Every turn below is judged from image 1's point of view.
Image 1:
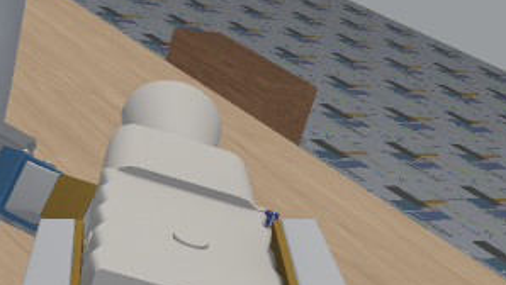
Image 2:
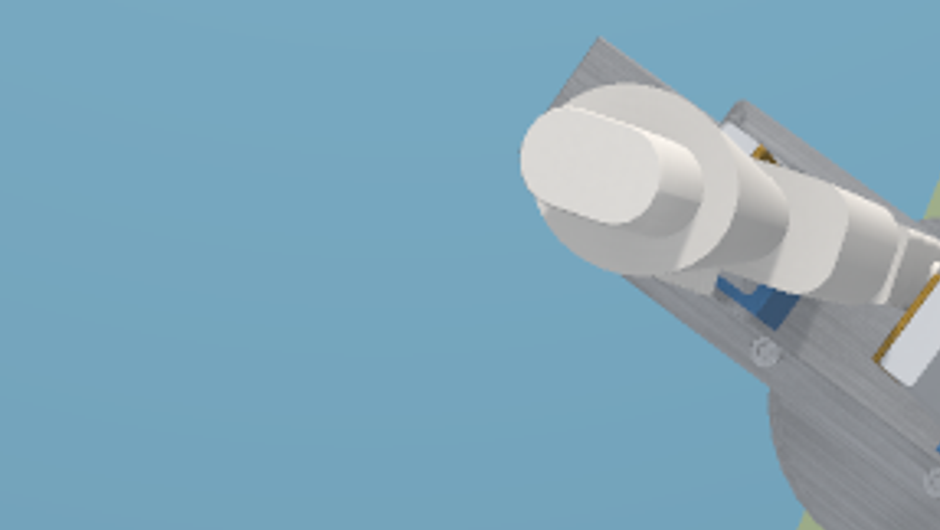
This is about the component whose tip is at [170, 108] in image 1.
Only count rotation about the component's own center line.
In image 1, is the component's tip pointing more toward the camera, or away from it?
away
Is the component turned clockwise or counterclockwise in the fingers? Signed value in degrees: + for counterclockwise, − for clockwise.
-17
